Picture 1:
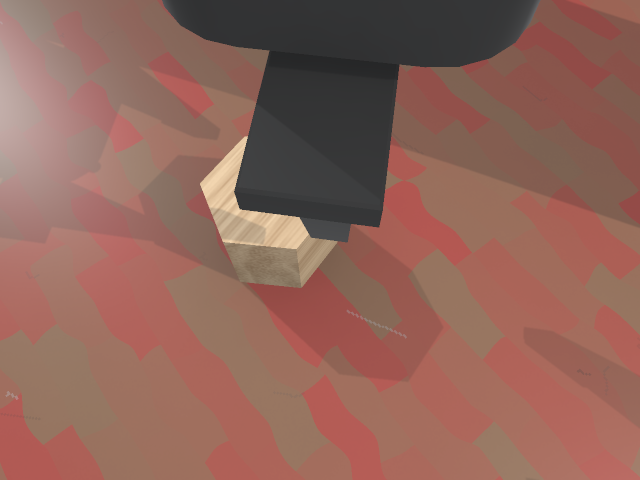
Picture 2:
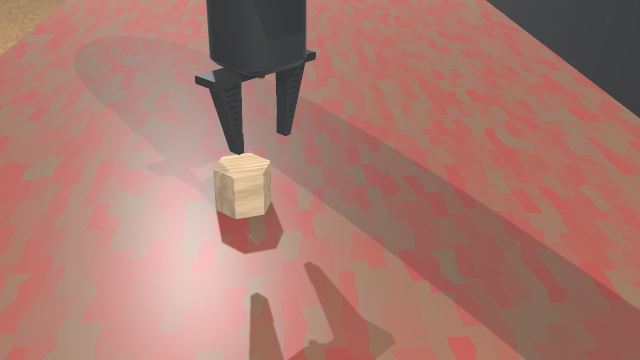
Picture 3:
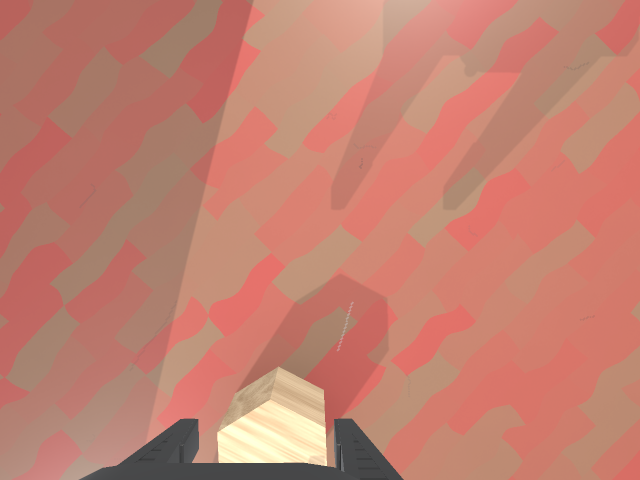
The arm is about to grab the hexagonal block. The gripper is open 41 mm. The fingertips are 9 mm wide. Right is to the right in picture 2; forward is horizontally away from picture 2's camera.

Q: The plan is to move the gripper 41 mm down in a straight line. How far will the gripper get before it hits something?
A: All the way
